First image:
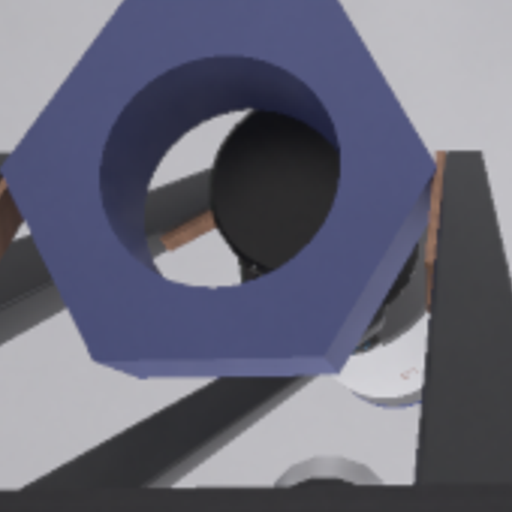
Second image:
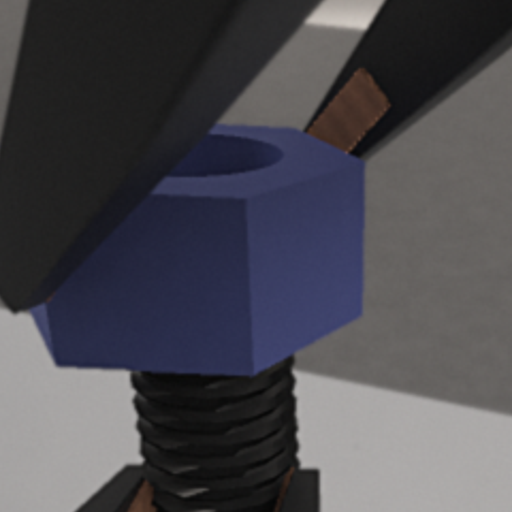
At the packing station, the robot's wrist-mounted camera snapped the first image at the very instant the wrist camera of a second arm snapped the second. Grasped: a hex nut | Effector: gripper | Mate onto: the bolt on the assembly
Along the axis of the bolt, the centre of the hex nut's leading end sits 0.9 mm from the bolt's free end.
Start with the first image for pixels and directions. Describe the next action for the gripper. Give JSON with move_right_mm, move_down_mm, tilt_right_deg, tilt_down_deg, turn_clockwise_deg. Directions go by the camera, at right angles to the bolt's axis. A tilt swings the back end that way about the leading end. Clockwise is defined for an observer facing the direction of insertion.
{"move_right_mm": 5.0, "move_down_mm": -3.0, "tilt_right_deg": -2, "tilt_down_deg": 0, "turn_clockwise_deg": 0}
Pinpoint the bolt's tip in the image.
[304, 181]
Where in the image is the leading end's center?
[249, 209]
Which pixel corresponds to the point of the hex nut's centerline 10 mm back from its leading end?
[234, 186]
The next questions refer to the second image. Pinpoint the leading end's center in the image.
[194, 310]
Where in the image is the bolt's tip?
[206, 297]
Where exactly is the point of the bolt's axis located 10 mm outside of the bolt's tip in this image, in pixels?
[198, 213]
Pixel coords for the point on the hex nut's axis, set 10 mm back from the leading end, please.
[187, 220]
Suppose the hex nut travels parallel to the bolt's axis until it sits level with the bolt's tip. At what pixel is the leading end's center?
[195, 318]
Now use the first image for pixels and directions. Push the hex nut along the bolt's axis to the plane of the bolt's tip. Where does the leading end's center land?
[251, 211]
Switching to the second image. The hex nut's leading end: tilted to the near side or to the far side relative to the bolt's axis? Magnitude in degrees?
1.3° to the near side
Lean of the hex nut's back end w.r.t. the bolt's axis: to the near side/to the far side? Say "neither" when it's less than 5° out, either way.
neither
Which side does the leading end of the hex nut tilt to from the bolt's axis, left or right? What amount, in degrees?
1.3° left
